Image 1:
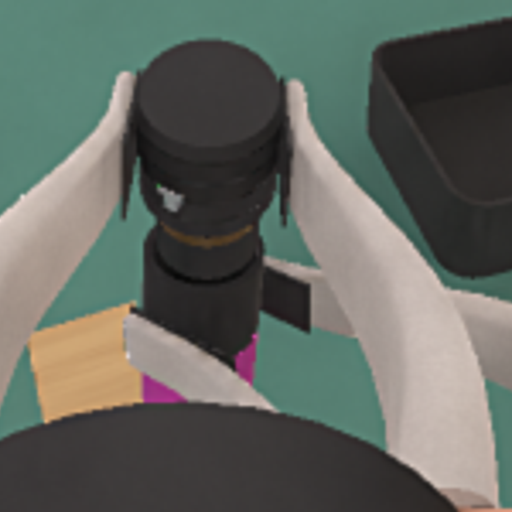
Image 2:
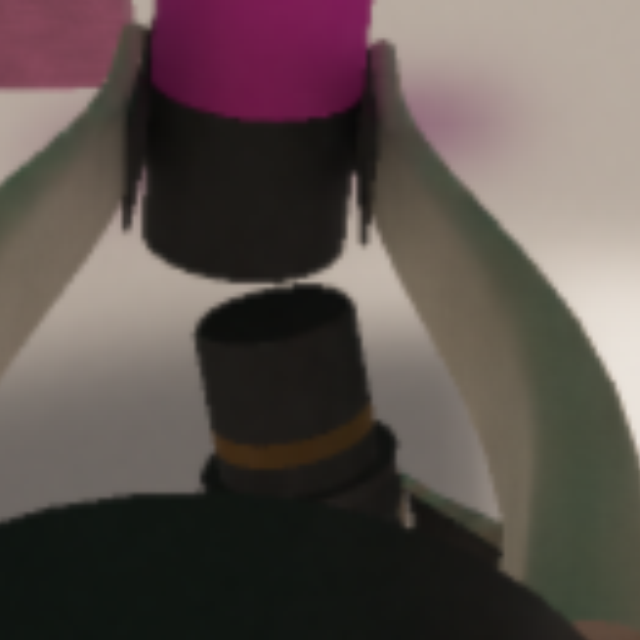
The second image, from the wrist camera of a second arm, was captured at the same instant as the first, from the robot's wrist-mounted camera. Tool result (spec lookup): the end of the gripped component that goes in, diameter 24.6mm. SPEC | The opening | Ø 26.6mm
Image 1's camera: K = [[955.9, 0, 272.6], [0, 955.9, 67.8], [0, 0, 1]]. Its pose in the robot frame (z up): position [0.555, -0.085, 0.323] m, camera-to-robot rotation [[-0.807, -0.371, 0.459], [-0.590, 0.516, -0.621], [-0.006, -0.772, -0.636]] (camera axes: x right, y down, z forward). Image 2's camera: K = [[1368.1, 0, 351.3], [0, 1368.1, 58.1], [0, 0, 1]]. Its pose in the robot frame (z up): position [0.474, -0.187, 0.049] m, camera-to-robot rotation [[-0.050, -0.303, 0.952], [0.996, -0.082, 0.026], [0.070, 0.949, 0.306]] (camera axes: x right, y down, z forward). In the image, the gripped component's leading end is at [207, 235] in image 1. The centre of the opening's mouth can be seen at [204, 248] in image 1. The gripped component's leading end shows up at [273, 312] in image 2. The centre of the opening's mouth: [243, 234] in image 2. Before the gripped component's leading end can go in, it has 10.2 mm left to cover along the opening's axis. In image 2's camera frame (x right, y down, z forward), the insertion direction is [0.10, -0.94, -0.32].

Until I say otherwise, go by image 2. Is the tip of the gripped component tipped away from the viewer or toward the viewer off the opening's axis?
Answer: away
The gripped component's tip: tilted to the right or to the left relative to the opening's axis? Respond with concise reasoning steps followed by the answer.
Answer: Tip at [273, 312]
20 mm back along its center line: [295, 436]
If it were straight, that would be at [262, 426]
The difference has a component of 33.5 px to the right
At about 6.53 px/mm, that's 33.5 / 6.53 = 5.1 mm
Its rear end leans asin(5.1 / 20) = 15° that way, so its tip points to the left
Final answer: left
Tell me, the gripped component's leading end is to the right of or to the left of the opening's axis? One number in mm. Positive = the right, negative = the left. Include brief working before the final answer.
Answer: Tip at [273, 312], opening at [243, 234]
Gap along the axis ≈ 10.2 mm
Pushed straight in, it lands at [279, 251]
Its miss has a component of 37.0 px to the right
Scale that way ≈ 6.73 px/mm
Offset = 37.0 / 6.73 = 5.5 mm
Final answer: 5.5
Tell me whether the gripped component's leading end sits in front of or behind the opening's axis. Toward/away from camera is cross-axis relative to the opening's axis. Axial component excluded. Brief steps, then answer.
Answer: Image 2: tip at [273, 312], opening at [243, 234]
Image 1: tip at [207, 235], opening at [204, 248]
Let g be the gap along the axis, d the offset away from image 2's camera, and s the offset to the right in image 2
s ≈ 5.5 mm
In image 2 it looks 11.2 mm out along the axis: 0.9 g - 0.44 d + 0.01 s = 11.2
In image 1 it looks 0.6 mm across the axis (right is positive): -0.81 d - 0.58 s = 0.6
Solving: g = 10.1 mm, d = -4.7 mm
Final answer: in front
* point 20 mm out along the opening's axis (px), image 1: [207, 184]
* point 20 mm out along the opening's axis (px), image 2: [233, 350]
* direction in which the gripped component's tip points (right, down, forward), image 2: [-0.16, -0.97, -0.17]
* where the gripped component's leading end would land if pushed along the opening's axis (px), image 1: [205, 267]
